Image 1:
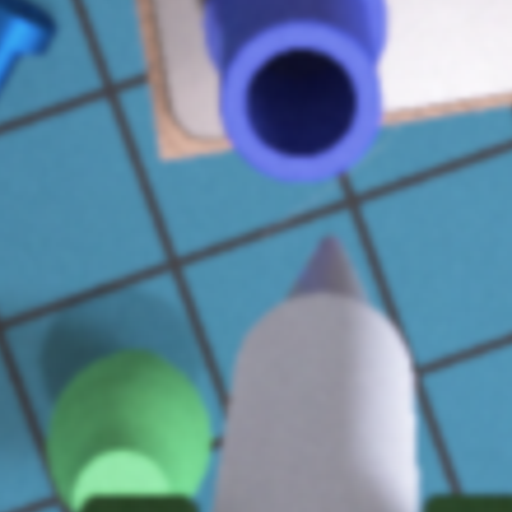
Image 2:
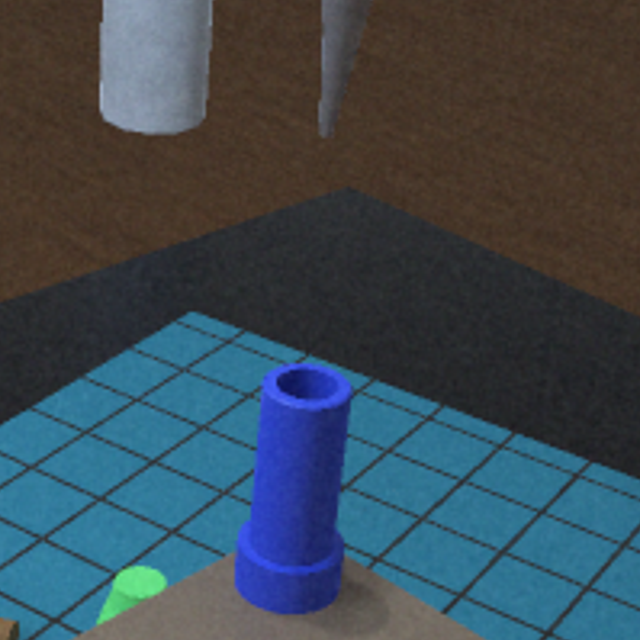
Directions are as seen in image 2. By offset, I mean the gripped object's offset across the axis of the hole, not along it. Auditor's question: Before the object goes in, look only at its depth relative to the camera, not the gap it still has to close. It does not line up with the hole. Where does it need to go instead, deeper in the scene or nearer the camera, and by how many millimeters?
Deeper in the scene, 1.0 mm

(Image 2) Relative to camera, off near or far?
Near

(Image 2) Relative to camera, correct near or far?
Far

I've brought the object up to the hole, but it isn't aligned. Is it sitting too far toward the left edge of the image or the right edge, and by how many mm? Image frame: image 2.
The left edge, 1.2 mm

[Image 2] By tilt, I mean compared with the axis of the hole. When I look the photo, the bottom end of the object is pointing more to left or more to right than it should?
left

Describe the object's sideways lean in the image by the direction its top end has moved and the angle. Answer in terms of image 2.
Right, 2.9°

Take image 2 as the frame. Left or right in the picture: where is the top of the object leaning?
Right
